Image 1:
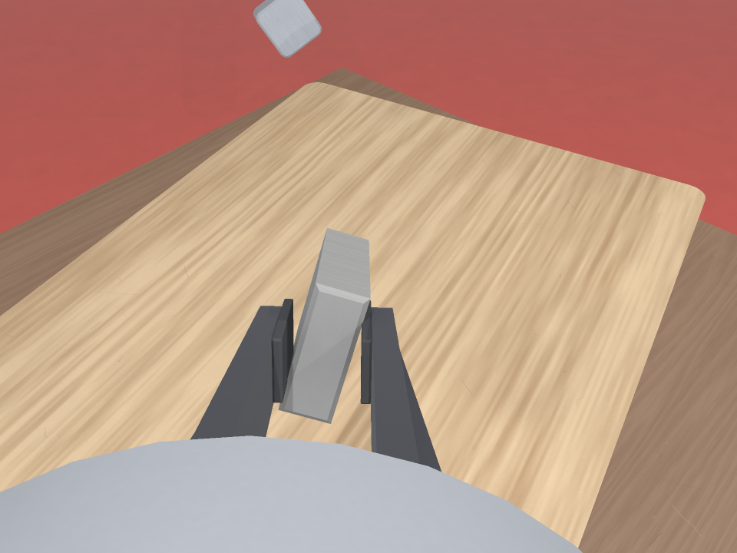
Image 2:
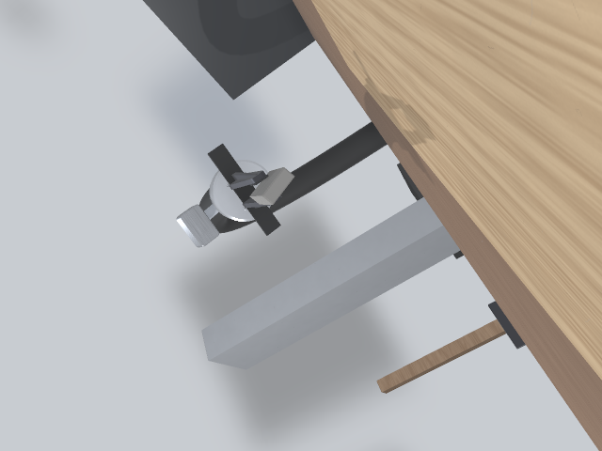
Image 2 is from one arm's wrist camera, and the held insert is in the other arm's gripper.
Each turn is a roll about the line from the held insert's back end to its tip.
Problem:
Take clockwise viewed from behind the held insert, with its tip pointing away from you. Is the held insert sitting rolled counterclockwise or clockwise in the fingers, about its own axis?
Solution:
Clockwise
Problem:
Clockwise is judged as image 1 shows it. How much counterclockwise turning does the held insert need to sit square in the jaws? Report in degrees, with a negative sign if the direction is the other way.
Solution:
16
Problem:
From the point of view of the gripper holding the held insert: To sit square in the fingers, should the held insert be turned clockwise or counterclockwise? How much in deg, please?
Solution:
Counterclockwise, 16 degrees
